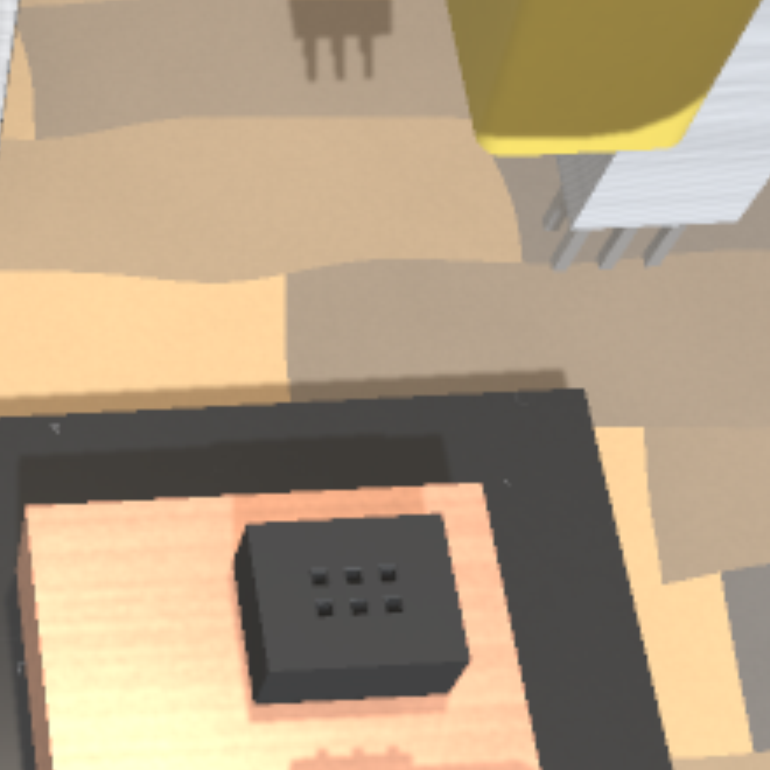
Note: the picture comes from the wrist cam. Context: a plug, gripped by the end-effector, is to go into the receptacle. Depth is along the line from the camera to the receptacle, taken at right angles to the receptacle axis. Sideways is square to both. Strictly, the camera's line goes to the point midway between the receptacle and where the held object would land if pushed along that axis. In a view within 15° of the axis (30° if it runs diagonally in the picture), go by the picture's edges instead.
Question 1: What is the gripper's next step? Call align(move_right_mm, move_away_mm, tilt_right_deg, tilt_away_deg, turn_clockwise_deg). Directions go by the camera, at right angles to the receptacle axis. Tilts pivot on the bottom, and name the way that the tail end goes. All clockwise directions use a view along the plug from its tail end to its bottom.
align(-3.2, -2.4, -2, 3, 0)
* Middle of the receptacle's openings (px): (357, 591)
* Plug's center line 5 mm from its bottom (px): (634, 188)
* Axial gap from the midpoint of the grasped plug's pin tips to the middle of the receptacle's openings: 40.3 mm
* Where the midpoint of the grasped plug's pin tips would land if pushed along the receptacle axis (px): (410, 584)
